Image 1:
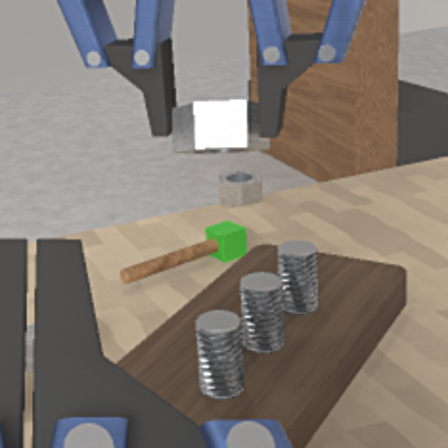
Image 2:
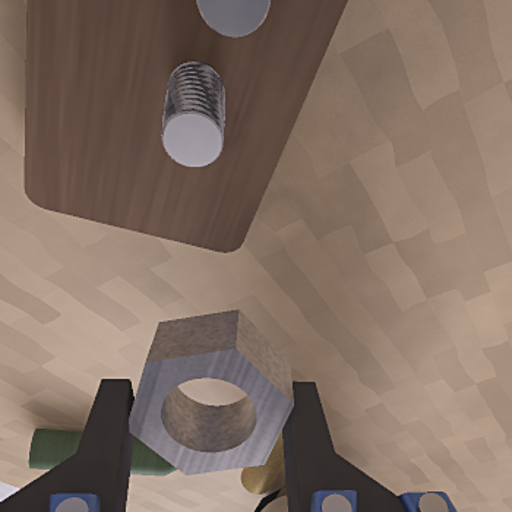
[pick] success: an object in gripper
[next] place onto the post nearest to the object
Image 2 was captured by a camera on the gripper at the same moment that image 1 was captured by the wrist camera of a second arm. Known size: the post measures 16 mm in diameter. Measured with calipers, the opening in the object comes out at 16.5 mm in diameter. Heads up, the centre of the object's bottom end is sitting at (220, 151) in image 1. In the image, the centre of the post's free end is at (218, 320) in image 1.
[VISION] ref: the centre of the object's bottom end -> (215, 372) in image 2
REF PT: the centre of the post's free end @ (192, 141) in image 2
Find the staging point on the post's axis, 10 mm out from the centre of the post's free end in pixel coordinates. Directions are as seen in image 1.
(216, 293)
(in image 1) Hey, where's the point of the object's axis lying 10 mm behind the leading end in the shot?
(219, 118)
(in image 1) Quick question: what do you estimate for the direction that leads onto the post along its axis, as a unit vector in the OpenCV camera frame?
[0.08, 0.94, 0.33]
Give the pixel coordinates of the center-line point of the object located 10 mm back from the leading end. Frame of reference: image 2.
(210, 404)
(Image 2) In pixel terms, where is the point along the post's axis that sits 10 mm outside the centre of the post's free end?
(191, 164)
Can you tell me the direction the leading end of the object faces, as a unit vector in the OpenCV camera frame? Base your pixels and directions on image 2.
[-0.03, -0.53, 0.84]
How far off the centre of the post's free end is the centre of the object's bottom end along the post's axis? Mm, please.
63.8 mm
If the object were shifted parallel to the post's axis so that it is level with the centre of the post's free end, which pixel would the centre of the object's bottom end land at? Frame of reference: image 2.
(218, 176)
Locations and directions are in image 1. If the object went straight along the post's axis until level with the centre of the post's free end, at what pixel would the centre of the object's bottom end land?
(230, 335)
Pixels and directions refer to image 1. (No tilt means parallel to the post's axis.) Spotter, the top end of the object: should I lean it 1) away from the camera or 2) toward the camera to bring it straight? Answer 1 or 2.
2
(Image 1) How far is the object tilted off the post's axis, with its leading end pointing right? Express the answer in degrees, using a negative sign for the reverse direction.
-1
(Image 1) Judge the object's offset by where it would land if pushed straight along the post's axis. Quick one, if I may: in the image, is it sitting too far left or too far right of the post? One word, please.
right
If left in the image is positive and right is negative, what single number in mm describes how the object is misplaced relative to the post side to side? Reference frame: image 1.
-4.0 mm
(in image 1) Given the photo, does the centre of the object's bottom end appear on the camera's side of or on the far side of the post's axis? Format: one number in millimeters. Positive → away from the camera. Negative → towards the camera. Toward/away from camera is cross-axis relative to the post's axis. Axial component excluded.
-11.1
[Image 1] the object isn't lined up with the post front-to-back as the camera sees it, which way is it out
forward, toward the camera
